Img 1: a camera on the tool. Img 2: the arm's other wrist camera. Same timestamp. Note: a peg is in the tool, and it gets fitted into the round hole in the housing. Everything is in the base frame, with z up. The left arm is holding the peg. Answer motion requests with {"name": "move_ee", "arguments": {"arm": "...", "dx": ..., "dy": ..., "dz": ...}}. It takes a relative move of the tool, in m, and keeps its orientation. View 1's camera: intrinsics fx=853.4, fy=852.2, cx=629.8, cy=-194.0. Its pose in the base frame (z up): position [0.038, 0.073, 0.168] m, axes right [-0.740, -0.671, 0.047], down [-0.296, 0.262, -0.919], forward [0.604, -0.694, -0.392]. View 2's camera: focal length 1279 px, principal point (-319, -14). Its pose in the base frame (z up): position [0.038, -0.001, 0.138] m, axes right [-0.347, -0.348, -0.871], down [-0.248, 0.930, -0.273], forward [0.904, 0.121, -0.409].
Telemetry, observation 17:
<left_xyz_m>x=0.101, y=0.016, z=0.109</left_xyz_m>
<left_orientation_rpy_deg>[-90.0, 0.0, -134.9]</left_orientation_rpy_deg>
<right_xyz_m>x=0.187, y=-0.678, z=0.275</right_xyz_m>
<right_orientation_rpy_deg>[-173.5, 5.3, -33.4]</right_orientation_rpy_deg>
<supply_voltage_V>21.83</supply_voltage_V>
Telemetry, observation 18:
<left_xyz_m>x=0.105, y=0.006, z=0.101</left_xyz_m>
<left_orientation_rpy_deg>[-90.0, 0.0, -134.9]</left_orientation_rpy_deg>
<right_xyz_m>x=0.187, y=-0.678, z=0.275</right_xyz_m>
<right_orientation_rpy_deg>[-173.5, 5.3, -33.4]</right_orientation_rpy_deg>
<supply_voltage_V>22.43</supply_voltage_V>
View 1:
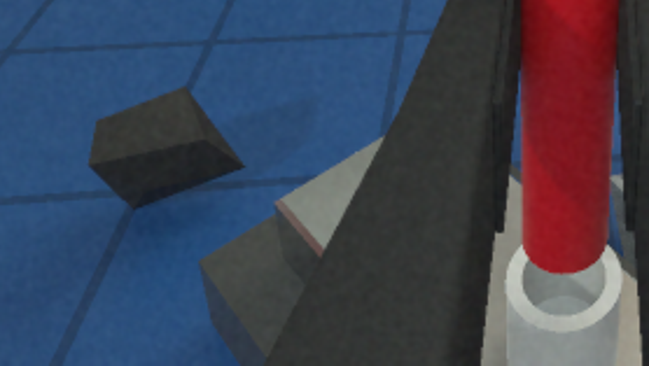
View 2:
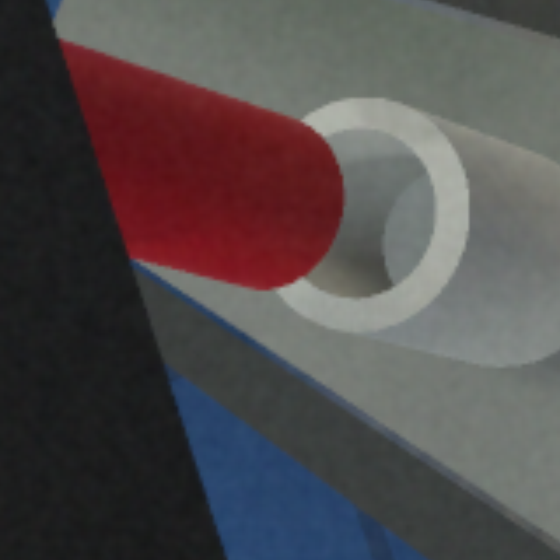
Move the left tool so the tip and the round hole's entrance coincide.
{"name": "move_ee", "arguments": {"arm": "left", "dx": 0.001, "dy": -0.001, "dz": -0.010}}
